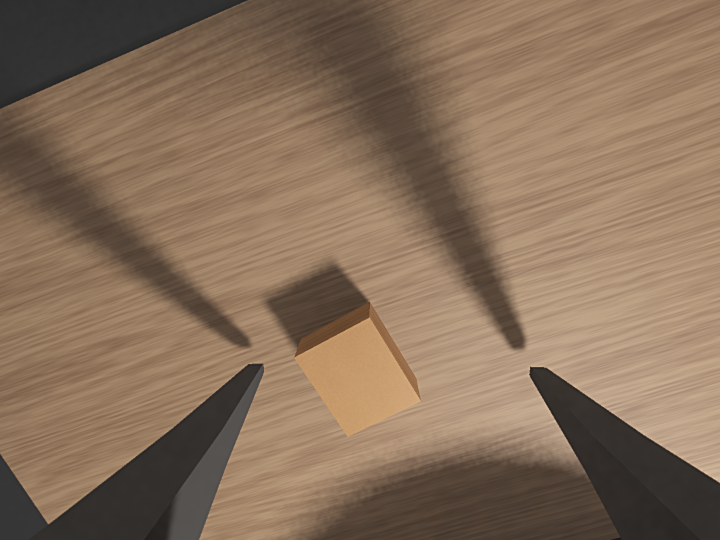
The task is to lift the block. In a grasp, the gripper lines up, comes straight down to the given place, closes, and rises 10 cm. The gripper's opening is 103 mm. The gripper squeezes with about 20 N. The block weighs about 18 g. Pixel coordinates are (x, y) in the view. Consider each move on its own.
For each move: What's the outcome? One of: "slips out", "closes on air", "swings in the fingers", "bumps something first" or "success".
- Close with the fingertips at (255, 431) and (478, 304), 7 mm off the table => success
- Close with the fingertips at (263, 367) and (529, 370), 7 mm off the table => success
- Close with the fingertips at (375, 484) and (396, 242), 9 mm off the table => slips out
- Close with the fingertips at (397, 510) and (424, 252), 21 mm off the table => closes on air
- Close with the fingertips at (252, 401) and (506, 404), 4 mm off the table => slips out
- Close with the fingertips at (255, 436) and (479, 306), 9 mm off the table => success
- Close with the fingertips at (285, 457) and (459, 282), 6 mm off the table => success
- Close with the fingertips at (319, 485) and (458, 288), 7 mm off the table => slips out
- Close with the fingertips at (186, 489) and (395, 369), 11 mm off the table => bumps something first
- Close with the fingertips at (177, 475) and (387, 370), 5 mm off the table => bumps something first
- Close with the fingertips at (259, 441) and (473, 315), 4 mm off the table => success
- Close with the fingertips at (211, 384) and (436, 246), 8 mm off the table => closes on air
